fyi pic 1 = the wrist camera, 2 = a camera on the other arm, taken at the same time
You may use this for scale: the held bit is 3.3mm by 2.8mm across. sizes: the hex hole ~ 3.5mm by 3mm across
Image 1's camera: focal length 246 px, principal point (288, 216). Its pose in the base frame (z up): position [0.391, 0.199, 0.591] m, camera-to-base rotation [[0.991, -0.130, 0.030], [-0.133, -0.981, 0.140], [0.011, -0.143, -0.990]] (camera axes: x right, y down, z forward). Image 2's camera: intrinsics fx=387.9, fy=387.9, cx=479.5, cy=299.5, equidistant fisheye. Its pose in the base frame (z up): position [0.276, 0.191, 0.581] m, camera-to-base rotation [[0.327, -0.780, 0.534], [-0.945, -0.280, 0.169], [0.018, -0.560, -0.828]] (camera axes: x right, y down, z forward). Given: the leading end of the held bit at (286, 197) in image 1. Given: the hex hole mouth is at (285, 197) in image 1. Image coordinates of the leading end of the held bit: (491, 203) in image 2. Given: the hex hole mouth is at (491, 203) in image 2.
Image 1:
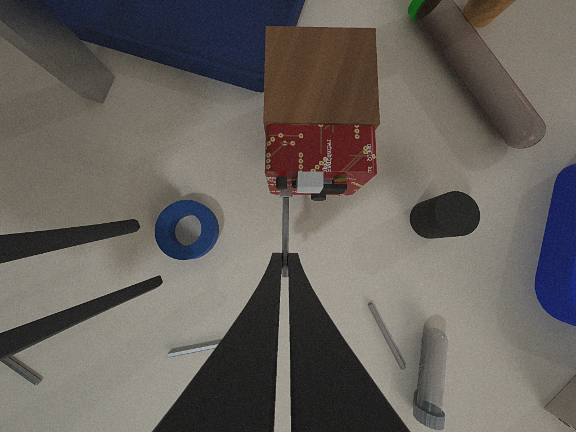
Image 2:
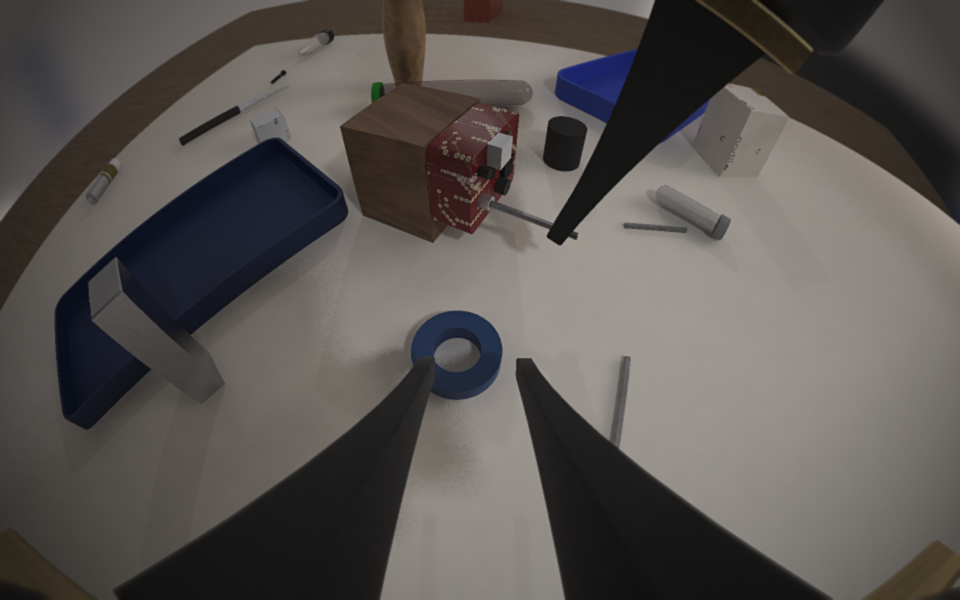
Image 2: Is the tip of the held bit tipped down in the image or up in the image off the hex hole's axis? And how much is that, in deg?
0°

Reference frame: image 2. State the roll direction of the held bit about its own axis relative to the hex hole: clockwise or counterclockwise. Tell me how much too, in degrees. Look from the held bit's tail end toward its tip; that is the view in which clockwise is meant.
Hard to tell from this view: somewhere between 12° clockwise and 37° counterclockwise. A closer look or another angle would help.

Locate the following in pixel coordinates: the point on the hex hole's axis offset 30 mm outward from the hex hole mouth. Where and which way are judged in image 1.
(285, 258)

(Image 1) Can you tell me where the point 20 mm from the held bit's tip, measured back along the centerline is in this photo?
(285, 237)

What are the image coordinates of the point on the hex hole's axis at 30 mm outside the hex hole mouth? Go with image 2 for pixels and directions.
(557, 228)

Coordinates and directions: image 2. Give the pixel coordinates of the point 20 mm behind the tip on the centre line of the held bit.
(535, 220)

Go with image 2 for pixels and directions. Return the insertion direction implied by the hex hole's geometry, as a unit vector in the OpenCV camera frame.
[-0.89, -0.39, 0.24]

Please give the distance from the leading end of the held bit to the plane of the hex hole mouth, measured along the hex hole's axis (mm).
0.2

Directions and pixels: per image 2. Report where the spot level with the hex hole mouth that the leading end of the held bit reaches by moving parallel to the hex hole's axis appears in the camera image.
(491, 203)

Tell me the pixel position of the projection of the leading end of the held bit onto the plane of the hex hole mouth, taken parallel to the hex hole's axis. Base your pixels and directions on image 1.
(286, 197)
